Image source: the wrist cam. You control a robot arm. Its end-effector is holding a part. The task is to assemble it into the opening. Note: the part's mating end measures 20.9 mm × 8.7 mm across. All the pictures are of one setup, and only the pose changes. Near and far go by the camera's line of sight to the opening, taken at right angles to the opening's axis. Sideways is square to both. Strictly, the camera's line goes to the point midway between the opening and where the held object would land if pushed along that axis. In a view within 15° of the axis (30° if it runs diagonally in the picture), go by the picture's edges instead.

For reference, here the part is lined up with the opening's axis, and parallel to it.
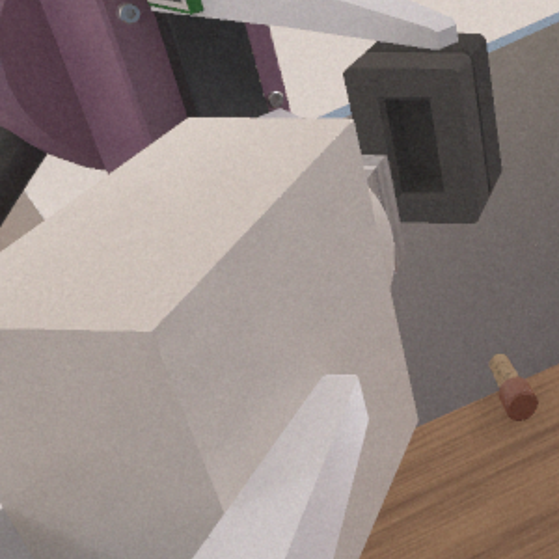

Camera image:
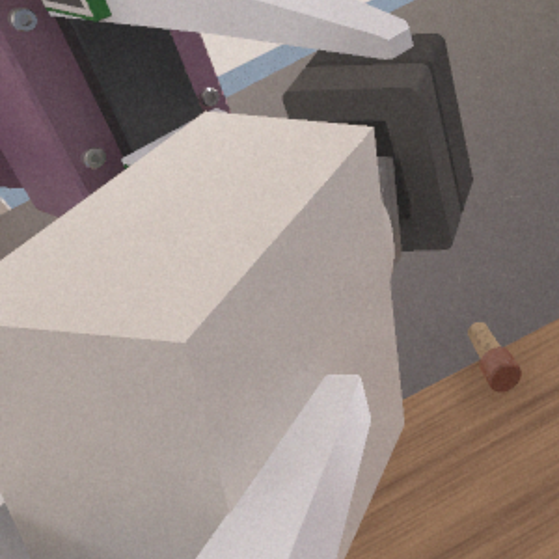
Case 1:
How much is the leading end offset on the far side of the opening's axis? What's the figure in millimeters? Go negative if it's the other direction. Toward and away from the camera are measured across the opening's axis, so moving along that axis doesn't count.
+3.5

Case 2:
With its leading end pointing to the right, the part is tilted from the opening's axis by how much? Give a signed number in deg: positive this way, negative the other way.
+6
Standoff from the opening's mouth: 2.8 mm

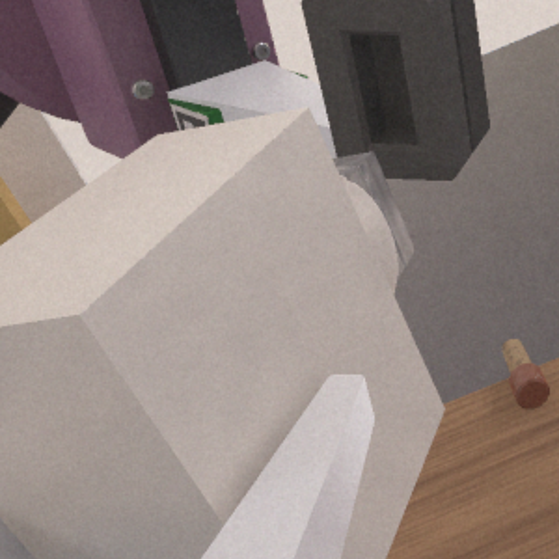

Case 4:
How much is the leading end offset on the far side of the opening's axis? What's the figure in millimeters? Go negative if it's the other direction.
+12.8

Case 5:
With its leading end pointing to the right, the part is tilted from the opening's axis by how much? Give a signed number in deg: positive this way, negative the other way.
-2
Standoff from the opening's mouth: 9.8 mm

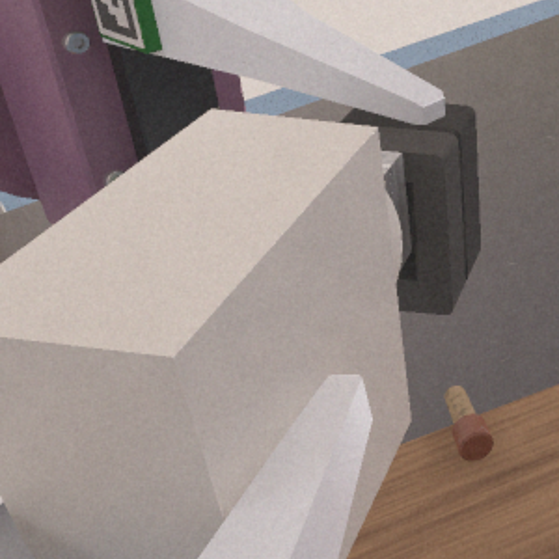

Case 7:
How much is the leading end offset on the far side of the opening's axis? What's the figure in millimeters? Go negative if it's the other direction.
-7.1

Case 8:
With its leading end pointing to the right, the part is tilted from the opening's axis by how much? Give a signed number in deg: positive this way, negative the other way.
+1
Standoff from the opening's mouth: 0.6 mm
